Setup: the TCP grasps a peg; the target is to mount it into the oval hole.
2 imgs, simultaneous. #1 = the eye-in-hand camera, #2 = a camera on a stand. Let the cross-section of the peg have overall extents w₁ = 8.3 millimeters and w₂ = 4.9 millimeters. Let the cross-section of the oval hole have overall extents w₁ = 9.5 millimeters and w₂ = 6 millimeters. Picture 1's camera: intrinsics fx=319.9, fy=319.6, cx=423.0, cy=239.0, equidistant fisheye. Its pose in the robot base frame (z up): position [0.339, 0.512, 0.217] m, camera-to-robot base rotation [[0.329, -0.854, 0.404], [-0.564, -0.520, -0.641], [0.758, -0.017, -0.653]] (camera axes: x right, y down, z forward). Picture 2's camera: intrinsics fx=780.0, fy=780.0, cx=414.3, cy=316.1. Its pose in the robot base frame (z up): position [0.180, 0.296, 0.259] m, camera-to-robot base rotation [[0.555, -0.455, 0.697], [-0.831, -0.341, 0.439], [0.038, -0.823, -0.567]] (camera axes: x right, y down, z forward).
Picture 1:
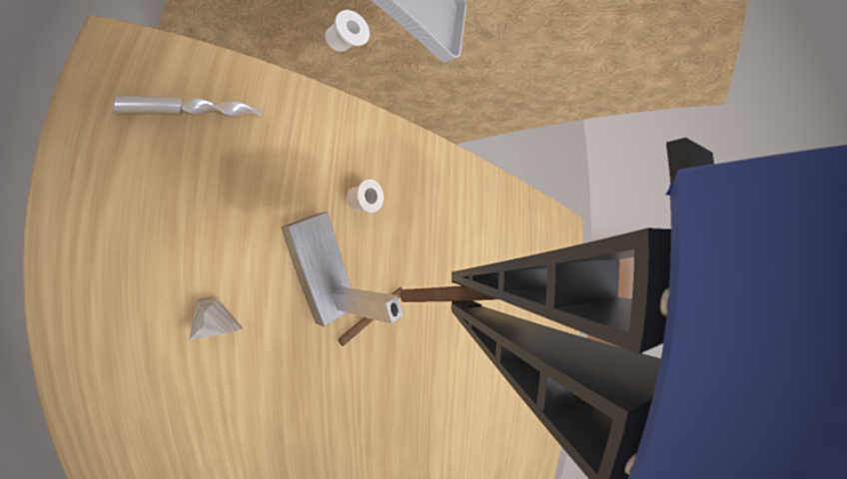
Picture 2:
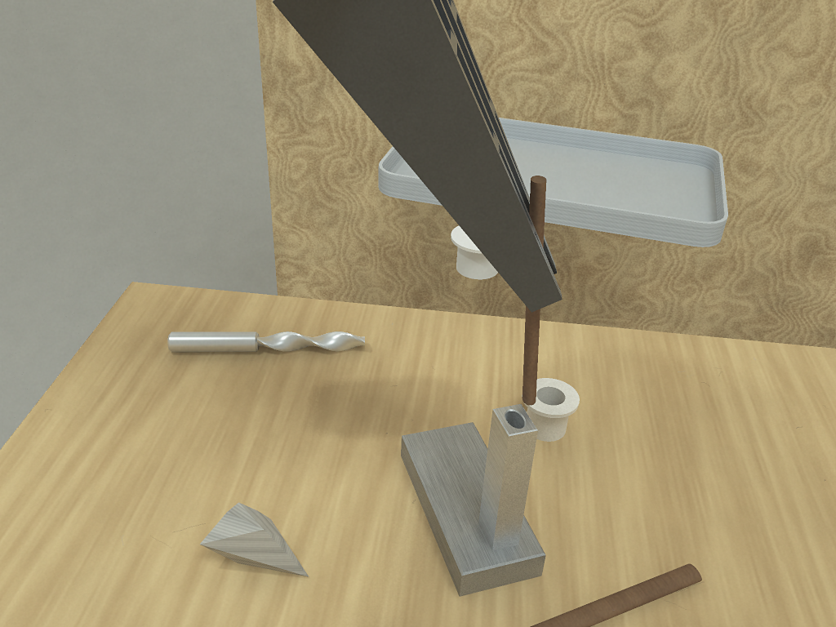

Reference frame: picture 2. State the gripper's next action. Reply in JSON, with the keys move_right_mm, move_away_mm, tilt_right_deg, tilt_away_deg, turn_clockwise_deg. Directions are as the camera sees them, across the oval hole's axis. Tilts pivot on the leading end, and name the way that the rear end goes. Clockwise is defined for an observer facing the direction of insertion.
{"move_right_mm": -3.8, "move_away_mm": -9.1, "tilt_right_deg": 5, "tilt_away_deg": -7, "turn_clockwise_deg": -20}
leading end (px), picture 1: [403, 295]
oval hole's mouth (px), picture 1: [394, 309]
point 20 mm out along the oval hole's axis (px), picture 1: [418, 314]
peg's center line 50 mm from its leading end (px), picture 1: [466, 293]
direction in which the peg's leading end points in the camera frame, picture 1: [-0.70, 0.15, 0.70]
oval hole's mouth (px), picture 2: [515, 418]
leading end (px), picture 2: [529, 399]
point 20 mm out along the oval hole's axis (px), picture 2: [521, 374]
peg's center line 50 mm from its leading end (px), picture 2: [534, 271]
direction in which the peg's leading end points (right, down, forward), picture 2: [0.03, 0.89, 0.45]
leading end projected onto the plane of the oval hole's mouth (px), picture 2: [528, 404]
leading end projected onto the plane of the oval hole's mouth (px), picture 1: [400, 295]
